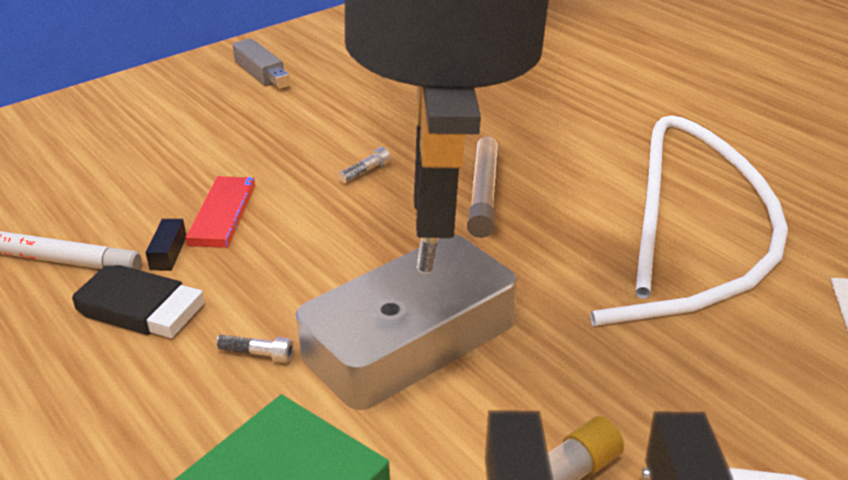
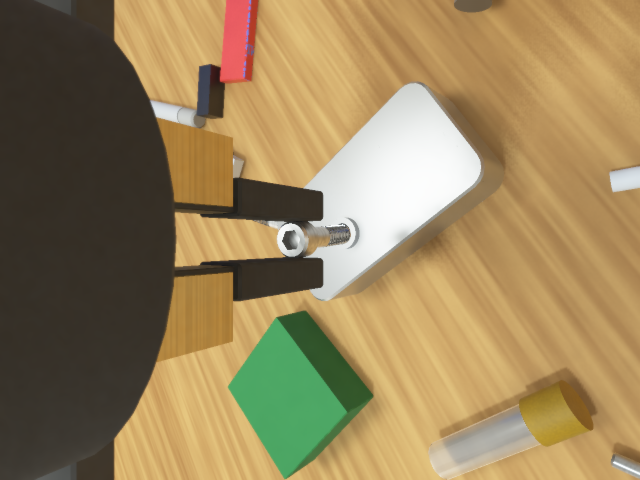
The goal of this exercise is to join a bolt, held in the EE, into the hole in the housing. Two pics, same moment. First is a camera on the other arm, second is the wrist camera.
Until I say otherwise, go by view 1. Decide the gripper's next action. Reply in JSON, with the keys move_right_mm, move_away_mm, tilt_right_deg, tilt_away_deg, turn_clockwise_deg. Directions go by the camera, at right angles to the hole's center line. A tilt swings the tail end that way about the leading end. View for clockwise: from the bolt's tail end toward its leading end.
{"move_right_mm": -12.7, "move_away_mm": 0.0, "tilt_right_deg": -8, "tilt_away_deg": 2, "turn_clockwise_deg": 0}
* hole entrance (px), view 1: [390, 309]
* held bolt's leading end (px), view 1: [424, 268]
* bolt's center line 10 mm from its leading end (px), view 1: [428, 245]
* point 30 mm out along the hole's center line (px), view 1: [386, 241]
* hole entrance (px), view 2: [342, 233]
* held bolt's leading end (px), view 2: [342, 234]
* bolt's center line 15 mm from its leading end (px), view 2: [317, 237]
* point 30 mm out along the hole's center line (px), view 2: [284, 234]
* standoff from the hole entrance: 17.9 mm
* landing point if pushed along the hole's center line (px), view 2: [373, 233]
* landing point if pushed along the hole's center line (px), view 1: [425, 307]
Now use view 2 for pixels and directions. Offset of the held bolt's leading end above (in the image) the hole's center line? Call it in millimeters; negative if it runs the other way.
-0.4
